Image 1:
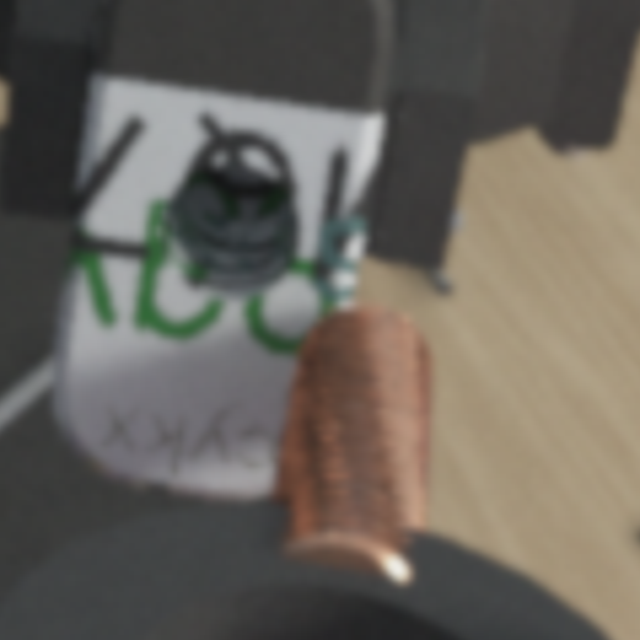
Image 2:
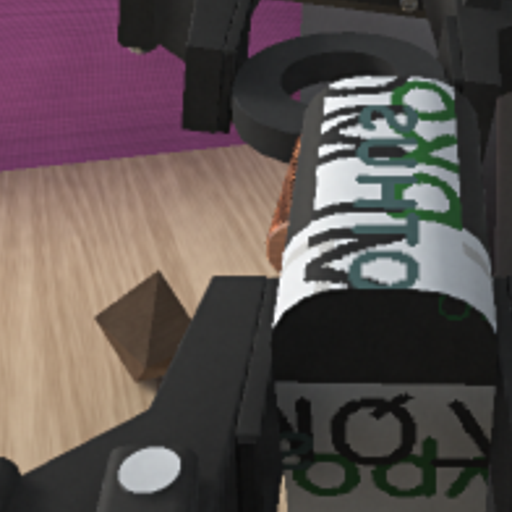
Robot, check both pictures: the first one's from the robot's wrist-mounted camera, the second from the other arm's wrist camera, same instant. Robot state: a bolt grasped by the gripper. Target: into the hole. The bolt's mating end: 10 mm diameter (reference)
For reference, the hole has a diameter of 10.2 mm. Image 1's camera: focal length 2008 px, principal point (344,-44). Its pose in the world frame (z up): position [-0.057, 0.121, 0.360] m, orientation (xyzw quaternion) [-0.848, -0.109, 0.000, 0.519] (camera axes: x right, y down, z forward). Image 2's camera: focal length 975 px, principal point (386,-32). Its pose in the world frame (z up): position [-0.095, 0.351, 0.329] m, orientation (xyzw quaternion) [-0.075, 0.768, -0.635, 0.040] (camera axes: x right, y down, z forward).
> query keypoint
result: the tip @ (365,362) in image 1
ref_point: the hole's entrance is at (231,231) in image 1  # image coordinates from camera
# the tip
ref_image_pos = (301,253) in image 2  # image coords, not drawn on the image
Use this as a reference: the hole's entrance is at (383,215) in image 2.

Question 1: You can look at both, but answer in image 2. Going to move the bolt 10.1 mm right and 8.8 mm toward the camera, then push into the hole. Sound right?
No. Swing the bolt's back end 4° left and 9° toward the camera, pivoting on its tip. Then make that move, and guide it straight in.
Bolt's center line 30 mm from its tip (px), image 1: (334,609)
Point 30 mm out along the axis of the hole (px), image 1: (205,375)
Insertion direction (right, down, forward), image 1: [-0.01, -0.14, 0.99]
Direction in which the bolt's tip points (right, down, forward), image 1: [0.07, -0.28, 0.96]
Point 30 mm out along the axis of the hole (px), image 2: (388,71)
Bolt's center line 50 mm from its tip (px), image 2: (345,73)
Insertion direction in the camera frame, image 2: [-0.02, 0.51, -0.86]
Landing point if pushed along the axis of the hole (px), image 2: (300,258)
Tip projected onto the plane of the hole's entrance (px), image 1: (364,358)
